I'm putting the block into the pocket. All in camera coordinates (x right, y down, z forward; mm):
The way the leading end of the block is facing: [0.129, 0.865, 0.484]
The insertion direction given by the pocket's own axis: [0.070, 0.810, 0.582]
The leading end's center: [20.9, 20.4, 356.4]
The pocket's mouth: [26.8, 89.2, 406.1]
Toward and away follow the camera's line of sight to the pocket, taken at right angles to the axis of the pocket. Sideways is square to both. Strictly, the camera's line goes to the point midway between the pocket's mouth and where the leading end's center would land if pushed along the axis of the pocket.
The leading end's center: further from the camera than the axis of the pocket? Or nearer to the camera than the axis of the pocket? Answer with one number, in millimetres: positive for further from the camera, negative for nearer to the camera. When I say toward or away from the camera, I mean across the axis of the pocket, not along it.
-0.1
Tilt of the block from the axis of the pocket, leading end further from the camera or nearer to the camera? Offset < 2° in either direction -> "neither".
nearer
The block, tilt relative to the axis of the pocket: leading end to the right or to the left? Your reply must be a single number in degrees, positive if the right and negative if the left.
3.5
